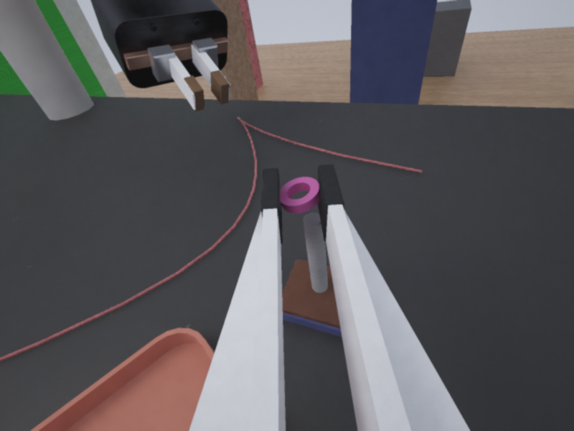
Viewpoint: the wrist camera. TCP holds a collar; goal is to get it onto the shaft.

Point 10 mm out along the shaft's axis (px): (311, 200)
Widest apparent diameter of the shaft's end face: 18 px
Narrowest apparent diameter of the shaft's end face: 12 px
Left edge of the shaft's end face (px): (304, 219)
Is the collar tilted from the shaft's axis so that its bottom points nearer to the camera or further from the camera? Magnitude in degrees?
0 degrees
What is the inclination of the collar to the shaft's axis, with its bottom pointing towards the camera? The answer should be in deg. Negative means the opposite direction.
0
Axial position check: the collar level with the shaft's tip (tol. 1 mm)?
No
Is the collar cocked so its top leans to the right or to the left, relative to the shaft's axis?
Left
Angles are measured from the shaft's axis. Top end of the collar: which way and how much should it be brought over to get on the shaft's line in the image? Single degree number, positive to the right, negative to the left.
10°
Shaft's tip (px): (313, 218)
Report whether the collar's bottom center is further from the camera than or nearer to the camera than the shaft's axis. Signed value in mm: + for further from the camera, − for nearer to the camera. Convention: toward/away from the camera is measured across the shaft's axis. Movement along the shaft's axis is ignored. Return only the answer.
0.4
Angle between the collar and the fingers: 90 degrees
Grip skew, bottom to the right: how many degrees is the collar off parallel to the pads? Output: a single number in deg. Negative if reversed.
15
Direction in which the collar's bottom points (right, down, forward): [0.32, 0.68, 0.66]
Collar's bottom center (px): (301, 199)
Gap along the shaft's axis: 11.1 mm
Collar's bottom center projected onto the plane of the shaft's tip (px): (304, 218)
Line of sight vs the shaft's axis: 45 degrees
